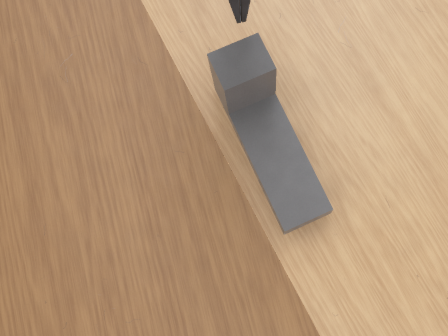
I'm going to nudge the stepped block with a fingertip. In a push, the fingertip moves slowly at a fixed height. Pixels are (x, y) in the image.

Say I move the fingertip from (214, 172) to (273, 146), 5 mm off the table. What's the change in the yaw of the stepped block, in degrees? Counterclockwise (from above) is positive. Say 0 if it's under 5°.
26
